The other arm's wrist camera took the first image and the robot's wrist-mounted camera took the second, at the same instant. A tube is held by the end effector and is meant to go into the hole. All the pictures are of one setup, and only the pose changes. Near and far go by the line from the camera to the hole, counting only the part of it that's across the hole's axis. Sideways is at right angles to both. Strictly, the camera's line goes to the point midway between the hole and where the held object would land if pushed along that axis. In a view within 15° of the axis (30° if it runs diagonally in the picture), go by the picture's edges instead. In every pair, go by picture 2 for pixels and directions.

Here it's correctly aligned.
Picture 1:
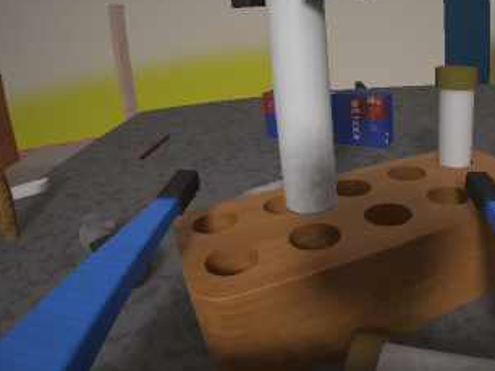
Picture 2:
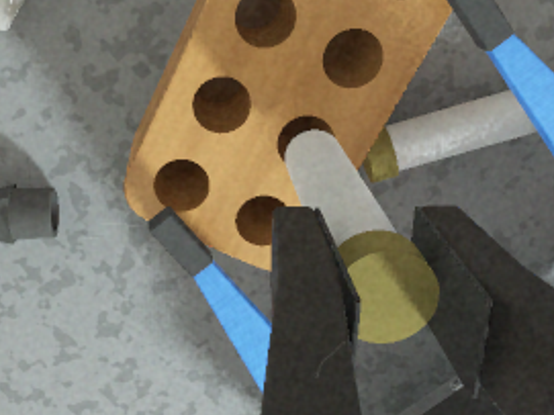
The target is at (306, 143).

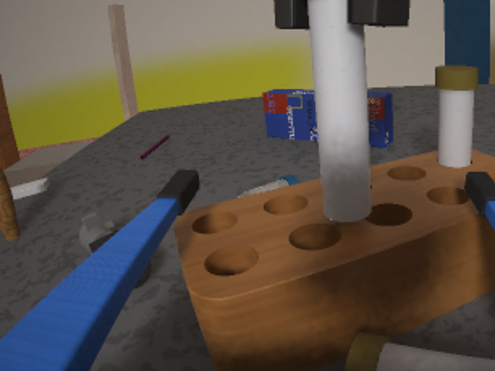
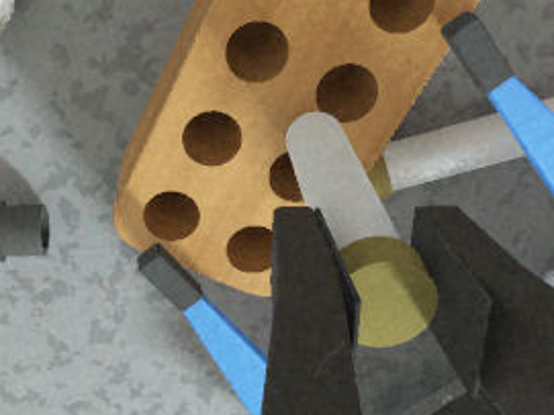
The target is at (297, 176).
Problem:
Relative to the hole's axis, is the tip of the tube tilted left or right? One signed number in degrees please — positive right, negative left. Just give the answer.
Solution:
0
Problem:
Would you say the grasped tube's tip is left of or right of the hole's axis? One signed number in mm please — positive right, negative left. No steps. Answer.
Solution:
8.1
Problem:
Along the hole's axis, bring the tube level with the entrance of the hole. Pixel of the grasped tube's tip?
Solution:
(311, 132)

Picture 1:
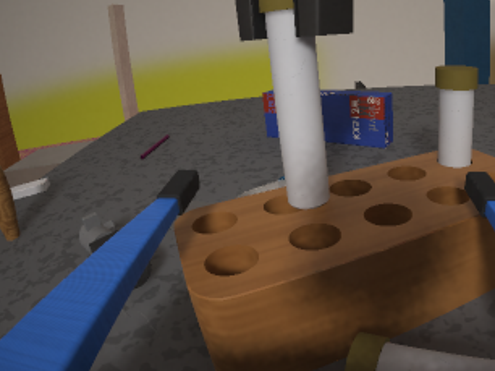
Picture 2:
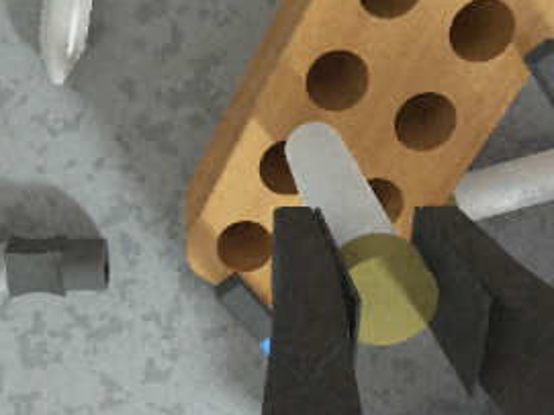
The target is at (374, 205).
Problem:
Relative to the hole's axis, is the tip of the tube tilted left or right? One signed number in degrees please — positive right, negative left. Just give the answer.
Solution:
1
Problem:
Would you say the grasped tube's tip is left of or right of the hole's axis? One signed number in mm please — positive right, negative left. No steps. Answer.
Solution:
-6.9
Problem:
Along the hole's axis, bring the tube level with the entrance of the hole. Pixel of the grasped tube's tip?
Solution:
(312, 146)
